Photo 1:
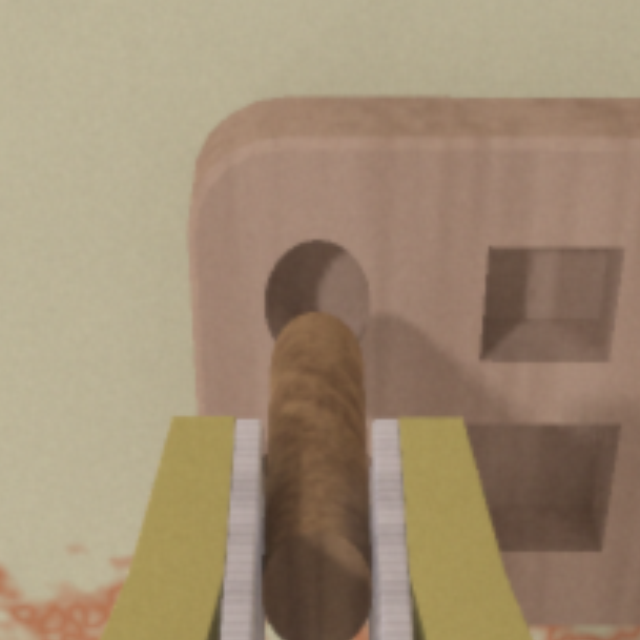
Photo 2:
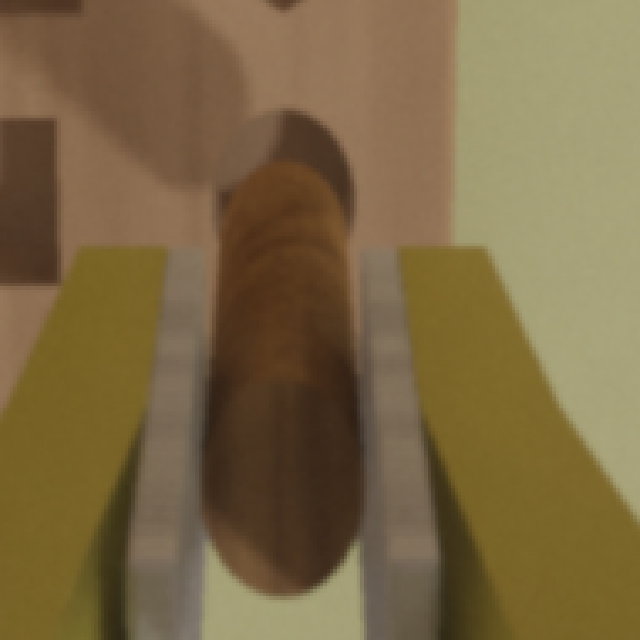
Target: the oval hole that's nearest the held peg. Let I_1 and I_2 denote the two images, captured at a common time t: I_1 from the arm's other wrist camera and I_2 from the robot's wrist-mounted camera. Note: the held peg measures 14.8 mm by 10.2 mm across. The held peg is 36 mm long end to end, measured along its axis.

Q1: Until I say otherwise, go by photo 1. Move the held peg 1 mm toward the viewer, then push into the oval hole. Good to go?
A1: Yes. It's already straight, so go ahead.
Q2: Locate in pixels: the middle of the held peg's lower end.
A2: (317, 370)
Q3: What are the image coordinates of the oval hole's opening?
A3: (317, 305)
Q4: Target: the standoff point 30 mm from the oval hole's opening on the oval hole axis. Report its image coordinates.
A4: (317, 463)
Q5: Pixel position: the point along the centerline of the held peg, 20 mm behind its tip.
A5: (317, 483)
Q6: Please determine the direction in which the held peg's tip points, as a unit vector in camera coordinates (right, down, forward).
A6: [0.00, -0.62, 0.78]
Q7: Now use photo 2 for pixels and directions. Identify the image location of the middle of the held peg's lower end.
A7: (283, 249)
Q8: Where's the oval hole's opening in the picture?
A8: (283, 203)
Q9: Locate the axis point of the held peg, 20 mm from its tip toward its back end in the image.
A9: (283, 366)
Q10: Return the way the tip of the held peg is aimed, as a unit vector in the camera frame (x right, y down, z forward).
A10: [0.00, -0.22, 0.98]
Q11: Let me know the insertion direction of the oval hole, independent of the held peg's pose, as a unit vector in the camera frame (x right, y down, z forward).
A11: [0.00, -0.22, 0.98]
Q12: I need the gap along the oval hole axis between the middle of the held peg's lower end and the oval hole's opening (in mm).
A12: 12 mm
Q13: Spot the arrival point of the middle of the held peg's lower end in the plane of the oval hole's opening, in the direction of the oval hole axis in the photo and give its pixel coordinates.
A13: (283, 192)
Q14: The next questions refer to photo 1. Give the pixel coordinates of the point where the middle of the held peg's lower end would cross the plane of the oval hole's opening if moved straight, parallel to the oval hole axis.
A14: (317, 312)
